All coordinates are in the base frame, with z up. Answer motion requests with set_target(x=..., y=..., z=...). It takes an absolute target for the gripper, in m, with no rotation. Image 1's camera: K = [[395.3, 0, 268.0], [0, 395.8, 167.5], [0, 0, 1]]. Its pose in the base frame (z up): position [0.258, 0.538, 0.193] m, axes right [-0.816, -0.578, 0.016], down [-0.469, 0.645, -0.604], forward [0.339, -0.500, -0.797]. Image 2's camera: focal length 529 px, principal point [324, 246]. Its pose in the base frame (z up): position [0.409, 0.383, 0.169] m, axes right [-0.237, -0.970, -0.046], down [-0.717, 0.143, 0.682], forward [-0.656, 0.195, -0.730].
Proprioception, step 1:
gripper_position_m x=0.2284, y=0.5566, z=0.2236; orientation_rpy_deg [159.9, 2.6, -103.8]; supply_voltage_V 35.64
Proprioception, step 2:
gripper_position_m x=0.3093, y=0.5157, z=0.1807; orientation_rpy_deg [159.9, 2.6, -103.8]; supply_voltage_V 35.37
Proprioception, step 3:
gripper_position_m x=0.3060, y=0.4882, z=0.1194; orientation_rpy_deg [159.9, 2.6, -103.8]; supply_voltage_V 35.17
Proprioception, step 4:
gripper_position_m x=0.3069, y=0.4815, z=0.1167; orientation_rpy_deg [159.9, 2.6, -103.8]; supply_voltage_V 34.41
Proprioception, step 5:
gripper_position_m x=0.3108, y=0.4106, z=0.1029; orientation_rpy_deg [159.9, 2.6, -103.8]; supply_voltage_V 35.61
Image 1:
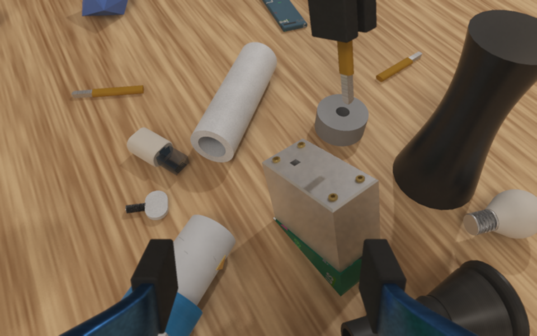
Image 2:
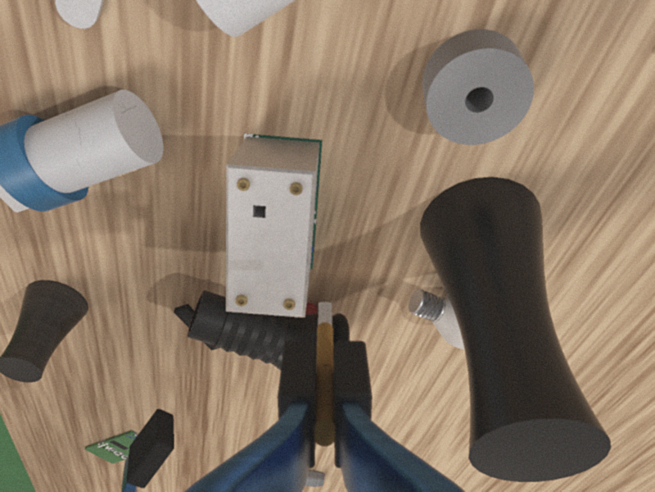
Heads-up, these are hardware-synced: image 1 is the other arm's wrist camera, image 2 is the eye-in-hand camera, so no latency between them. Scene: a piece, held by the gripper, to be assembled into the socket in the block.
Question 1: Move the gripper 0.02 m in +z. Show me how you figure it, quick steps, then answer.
Now at x=0.3108, y=0.4106, z=0.1029
Move by x=0.0000, y=0.0000, z=0.0200
x: 0.3108 + 0.0000 = 0.3108
y: 0.4106 + 0.0000 = 0.4106
z: 0.1029 + 0.0200 = 0.1229
So: set_target(x=0.3108, y=0.4106, z=0.1229)
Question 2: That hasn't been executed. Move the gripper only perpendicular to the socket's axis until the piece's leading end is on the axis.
set_target(x=0.3317, y=0.4274, z=0.0977)
